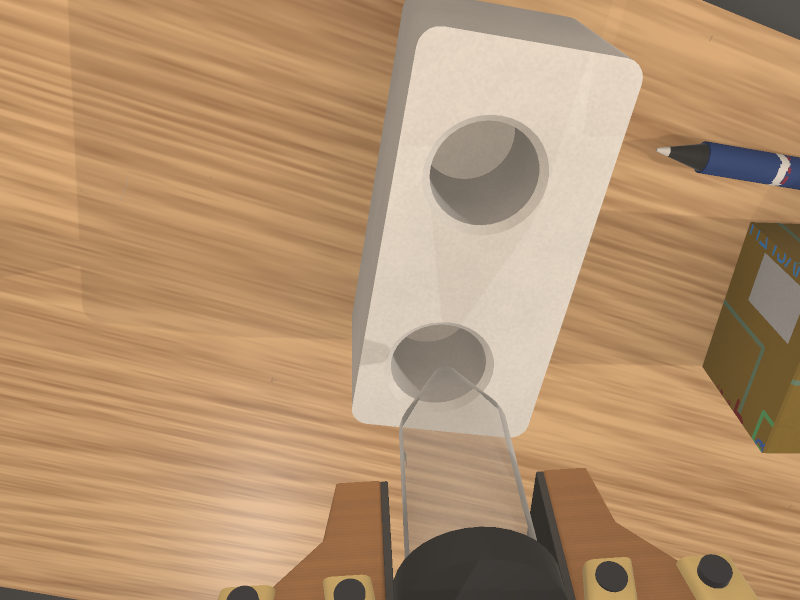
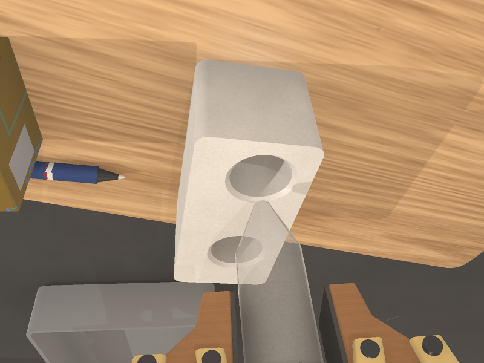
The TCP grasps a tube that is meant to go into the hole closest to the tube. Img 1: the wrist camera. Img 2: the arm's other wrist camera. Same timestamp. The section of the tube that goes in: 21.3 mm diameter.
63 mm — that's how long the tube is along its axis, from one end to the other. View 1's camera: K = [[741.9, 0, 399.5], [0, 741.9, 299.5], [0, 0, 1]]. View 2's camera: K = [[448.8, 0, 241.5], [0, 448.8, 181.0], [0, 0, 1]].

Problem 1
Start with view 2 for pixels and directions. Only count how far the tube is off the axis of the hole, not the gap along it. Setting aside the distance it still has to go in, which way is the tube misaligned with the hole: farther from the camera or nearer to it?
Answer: Farther

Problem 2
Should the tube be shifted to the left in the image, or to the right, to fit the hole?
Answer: It should be shifted to the right.

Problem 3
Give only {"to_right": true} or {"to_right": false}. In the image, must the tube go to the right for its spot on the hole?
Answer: {"to_right": true}

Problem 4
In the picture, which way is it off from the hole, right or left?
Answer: left

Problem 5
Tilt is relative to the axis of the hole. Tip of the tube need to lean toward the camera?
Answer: No

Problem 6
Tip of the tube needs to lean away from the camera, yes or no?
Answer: Yes

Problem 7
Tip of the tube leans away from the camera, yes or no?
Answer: No
